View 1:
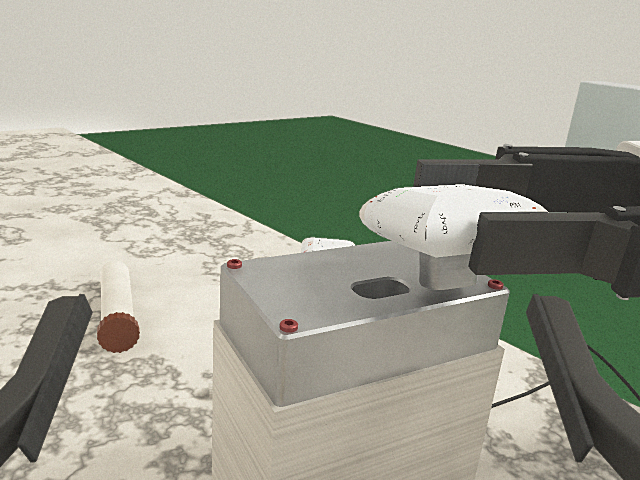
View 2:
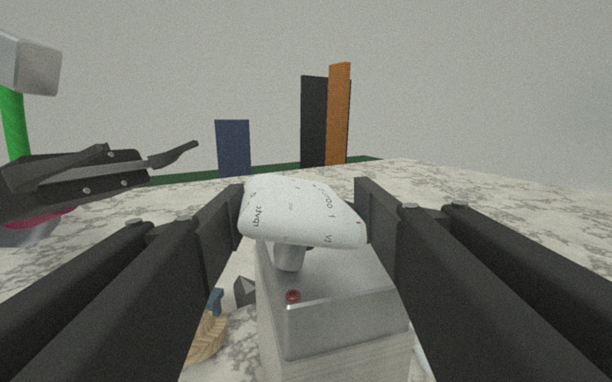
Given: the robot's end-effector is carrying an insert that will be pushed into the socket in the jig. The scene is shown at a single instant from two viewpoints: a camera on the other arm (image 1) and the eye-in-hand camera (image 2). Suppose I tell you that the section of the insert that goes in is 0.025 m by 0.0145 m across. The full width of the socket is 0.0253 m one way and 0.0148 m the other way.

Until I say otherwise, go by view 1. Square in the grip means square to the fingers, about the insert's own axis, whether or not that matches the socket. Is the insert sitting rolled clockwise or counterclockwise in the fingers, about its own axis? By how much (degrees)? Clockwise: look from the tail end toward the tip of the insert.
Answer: counterclockwise, 9°
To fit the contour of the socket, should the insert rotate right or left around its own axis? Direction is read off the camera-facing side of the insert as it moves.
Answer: right
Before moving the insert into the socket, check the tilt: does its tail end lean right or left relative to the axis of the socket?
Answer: left
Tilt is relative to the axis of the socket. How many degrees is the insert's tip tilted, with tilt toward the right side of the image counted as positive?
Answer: 7°
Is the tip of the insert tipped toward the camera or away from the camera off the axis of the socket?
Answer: toward
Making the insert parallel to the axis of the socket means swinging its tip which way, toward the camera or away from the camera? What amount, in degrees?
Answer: away, 9°
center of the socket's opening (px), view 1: [381, 287]
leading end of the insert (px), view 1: [448, 283]
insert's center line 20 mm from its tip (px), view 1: [449, 238]
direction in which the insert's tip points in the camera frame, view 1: [0.01, 0.98, 0.20]
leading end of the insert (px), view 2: [286, 258]
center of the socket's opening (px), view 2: [298, 240]
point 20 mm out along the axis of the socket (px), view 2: [299, 211]
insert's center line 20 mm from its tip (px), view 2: [294, 223]
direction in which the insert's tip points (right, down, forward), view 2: [-0.21, 0.95, 0.23]
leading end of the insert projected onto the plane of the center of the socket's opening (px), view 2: [286, 264]
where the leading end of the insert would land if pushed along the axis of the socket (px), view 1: [446, 292]
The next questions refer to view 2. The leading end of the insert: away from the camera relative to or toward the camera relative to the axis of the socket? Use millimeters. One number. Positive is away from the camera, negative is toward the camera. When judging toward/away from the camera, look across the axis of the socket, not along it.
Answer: -27.3
